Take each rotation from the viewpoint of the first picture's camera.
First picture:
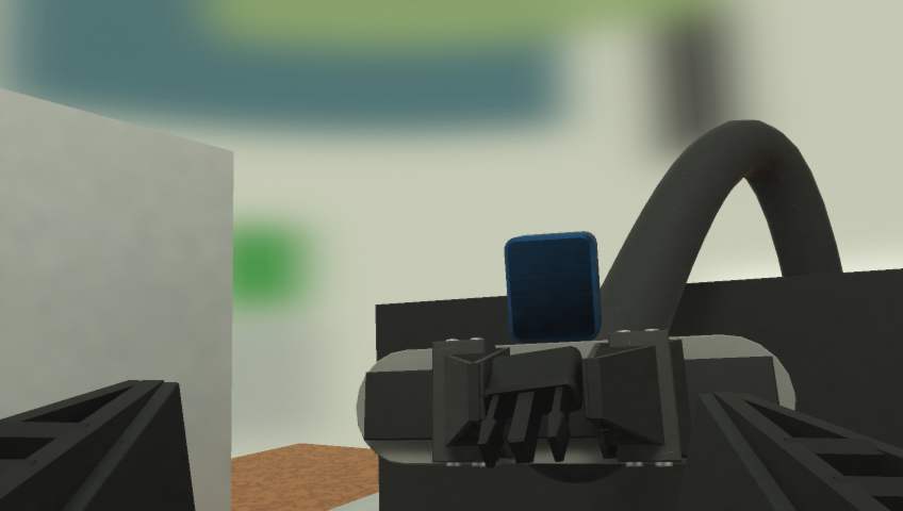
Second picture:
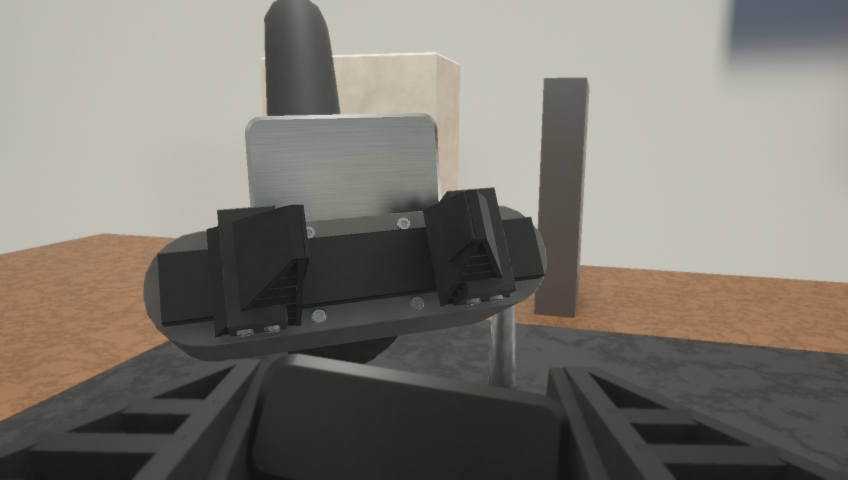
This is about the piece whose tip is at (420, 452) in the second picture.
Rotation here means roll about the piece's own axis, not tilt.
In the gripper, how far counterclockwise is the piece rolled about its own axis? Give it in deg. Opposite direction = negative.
8
